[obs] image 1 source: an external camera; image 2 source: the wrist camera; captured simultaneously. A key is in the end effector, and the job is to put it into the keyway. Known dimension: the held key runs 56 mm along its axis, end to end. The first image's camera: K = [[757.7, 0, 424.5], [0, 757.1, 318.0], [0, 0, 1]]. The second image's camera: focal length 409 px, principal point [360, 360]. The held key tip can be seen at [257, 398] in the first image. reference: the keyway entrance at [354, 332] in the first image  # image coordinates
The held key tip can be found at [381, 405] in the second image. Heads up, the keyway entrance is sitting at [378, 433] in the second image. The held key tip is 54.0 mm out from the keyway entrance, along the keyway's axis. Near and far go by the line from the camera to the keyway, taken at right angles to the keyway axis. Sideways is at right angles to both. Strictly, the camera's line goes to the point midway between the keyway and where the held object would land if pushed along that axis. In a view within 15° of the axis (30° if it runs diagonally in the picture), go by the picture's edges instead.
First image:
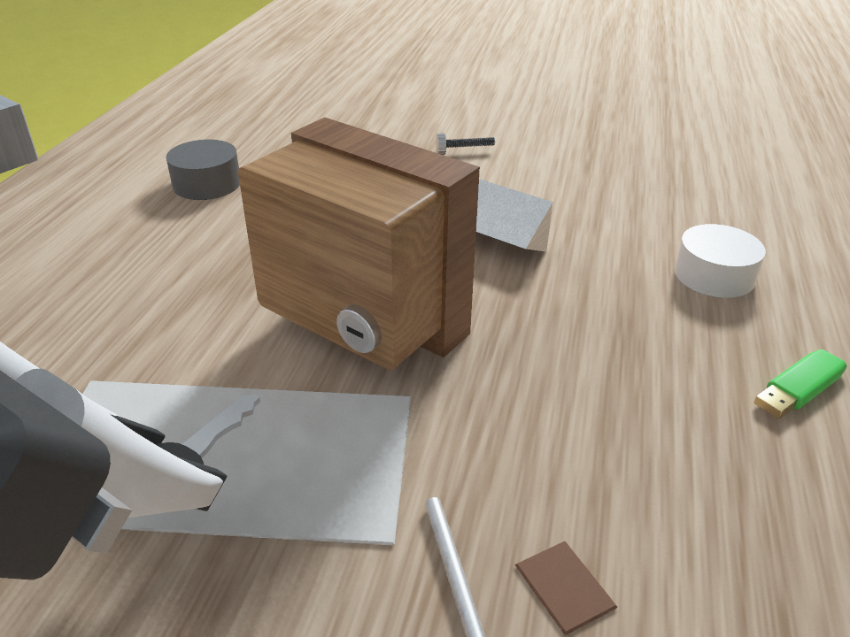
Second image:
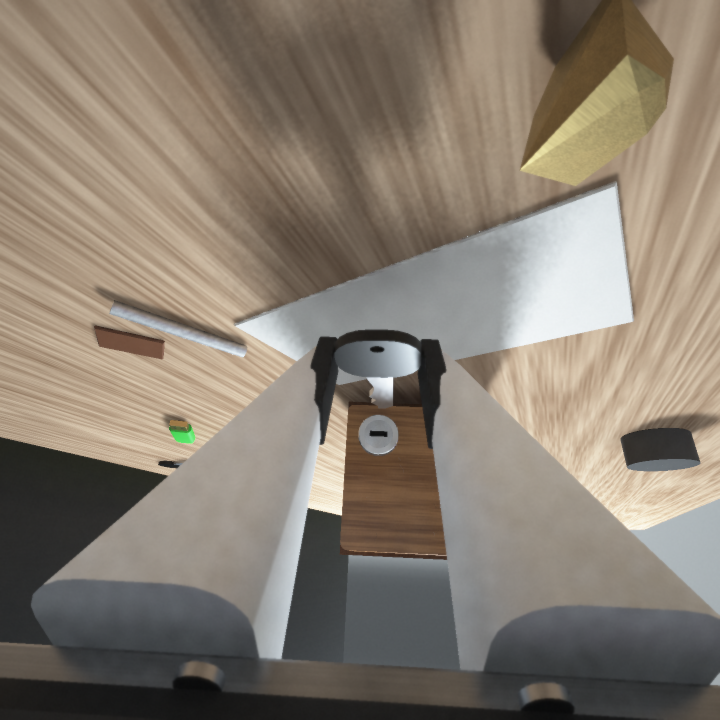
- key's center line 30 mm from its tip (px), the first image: [195, 449]
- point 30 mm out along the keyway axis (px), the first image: [304, 370]
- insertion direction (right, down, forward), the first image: [0.59, -0.48, 0.64]
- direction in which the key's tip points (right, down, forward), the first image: [0.55, -0.50, 0.67]
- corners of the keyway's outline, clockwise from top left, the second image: [369, 430], [387, 431], [387, 436], [369, 436]
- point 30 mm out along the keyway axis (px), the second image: [380, 415]
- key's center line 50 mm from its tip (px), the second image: [377, 346]
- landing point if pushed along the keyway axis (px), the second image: [378, 441]
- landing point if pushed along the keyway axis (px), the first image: [354, 325]
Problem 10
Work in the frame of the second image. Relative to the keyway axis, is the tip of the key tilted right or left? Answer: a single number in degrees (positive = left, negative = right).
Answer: -3
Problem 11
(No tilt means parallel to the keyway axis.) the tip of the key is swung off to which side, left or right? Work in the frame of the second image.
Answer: right
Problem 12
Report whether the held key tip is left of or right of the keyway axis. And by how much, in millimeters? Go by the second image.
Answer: left, 0.2 mm
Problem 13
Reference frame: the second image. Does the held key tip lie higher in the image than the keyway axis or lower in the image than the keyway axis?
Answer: lower
